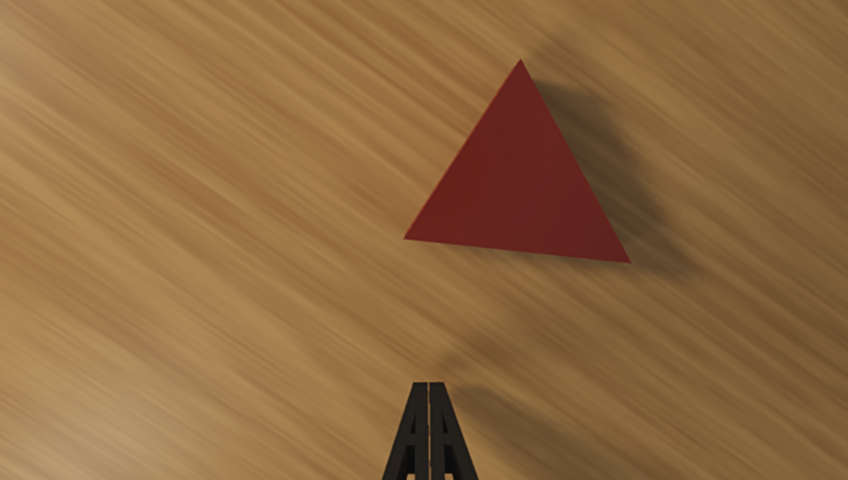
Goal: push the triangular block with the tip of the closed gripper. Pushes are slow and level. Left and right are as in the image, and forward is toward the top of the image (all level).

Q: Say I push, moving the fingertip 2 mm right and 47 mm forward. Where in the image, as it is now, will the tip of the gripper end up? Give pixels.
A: (435, 199)

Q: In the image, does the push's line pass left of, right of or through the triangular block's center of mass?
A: Left of it

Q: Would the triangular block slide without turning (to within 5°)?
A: No
